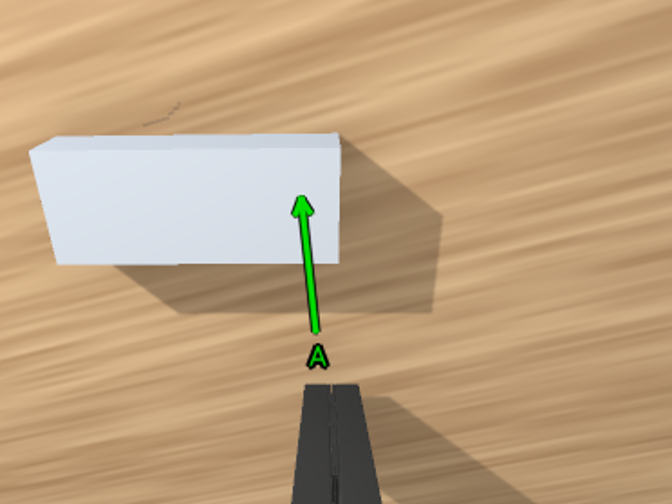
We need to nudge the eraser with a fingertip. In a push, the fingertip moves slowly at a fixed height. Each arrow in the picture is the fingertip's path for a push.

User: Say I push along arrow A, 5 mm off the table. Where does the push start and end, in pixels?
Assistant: From [315, 331] to [301, 198]

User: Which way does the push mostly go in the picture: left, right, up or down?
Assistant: up

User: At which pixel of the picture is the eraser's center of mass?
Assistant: [196, 199]

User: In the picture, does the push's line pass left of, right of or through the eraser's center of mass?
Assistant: Right of it

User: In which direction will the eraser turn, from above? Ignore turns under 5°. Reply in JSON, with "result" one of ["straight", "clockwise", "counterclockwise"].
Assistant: {"result": "counterclockwise"}
